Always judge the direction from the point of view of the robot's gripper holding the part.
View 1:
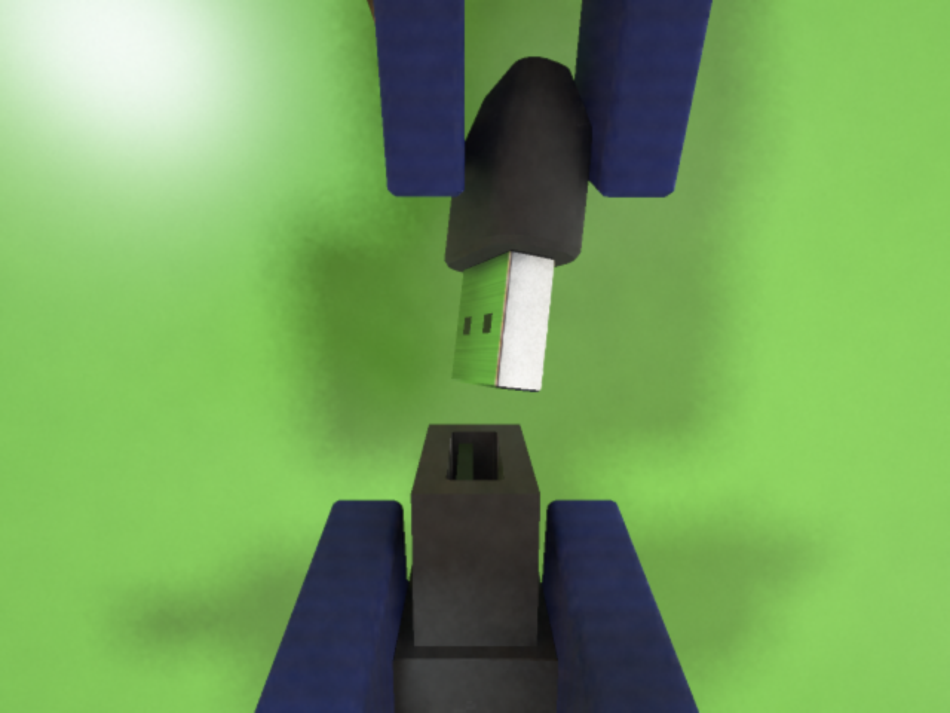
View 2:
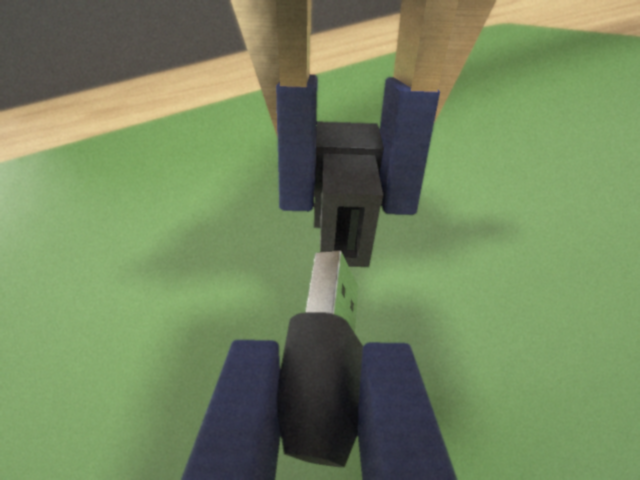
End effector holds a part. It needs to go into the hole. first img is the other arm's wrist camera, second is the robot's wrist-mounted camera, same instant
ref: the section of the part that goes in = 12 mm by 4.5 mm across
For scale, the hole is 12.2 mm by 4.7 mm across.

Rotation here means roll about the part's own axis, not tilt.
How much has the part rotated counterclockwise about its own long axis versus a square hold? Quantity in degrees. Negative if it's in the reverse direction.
20
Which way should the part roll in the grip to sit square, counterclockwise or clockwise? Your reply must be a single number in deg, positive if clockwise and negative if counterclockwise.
20
